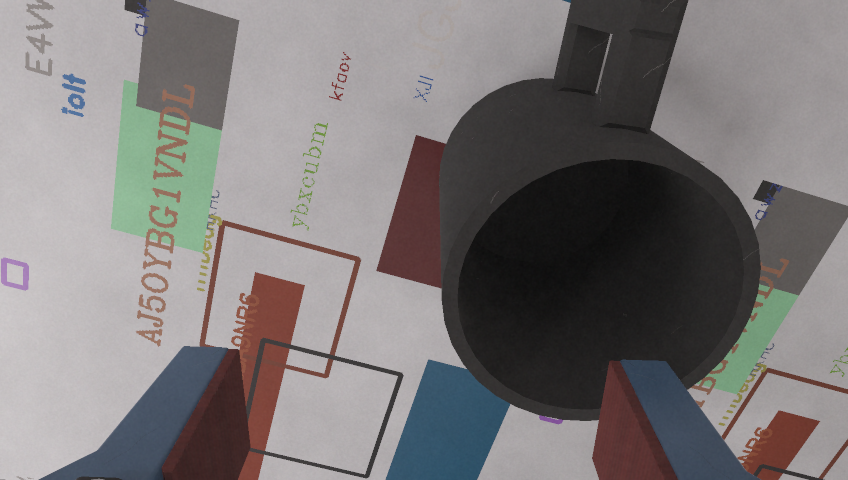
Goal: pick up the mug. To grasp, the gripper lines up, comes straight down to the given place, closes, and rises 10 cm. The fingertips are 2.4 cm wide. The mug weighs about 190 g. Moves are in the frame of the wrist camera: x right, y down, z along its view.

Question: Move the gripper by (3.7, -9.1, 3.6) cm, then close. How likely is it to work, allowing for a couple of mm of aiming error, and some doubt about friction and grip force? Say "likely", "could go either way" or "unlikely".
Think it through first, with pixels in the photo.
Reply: Open fingertips: (434, 6) and (703, 13)
Their height above the table: 4.1 cm
Way in: clear.
The fingers overlap it by 3.5 cm from their tips.
Width at the pads: 1.1 cm
Once gripped, the pads press on it head-on.
Weight: about 190 g
Center of mass: (561, 196), 5.0 cm horizontally from the middle of where it's gripped
The pads can hold that.
Answer: likely

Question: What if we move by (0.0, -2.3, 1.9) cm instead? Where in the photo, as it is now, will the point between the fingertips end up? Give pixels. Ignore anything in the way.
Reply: (422, 281)

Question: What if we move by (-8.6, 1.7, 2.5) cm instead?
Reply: (61, 449)

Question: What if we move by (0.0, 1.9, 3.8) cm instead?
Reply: (422, 435)

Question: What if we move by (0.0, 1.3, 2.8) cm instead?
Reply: (422, 426)
